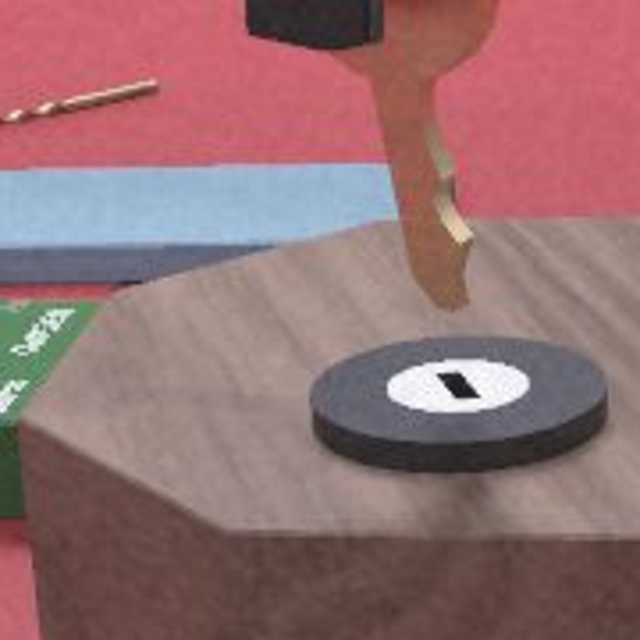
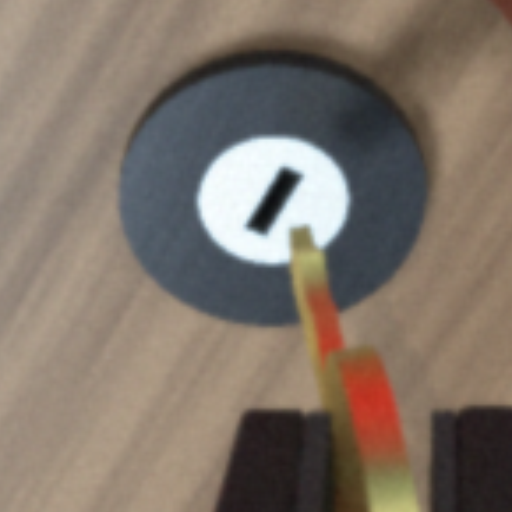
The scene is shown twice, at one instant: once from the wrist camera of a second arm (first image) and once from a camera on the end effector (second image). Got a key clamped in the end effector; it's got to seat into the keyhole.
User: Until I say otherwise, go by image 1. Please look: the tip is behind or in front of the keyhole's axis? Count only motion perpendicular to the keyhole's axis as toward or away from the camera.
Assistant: in front
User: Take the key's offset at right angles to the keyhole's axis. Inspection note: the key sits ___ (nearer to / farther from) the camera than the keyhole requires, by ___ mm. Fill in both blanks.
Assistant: Nearer to, 3 mm
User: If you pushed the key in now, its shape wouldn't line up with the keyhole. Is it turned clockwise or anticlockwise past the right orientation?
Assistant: It's turned anticlockwise past it.
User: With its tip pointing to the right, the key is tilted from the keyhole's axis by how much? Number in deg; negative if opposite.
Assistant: +8
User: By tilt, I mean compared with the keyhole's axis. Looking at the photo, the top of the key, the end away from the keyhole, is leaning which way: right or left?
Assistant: left
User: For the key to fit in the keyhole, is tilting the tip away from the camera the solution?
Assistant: No
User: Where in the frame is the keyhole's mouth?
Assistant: (457, 385)
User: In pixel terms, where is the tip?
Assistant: (453, 306)
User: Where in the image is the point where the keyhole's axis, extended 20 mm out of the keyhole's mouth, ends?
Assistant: (447, 178)
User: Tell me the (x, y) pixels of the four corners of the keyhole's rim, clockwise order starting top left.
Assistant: (434, 374), (458, 370), (481, 397), (456, 401)
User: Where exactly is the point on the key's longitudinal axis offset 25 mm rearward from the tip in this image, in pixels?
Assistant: (399, 43)
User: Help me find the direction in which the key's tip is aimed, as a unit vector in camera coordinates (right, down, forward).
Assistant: [0.21, 0.91, 0.35]
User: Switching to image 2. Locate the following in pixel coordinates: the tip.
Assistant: (299, 235)
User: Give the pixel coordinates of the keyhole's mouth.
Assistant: (273, 201)
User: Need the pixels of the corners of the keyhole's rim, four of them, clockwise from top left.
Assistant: (281, 163), (305, 174), (266, 237), (242, 227)
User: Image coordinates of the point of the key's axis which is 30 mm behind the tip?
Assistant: (363, 490)
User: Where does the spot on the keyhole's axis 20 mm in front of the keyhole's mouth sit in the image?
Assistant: (272, 339)
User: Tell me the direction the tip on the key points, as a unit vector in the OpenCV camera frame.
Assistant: [-0.24, -0.49, 0.84]
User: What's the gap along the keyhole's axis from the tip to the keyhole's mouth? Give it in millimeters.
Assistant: 9 mm
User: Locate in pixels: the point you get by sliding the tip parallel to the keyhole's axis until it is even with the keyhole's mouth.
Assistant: (299, 178)
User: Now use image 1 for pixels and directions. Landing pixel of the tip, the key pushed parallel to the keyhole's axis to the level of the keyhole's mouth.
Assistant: (457, 398)
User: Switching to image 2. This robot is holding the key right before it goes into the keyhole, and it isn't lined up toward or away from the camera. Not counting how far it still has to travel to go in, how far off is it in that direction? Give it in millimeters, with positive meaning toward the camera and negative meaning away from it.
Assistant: +2 mm
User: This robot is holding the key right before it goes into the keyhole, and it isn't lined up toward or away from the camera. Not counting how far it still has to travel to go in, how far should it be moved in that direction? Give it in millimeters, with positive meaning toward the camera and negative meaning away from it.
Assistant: -2 mm
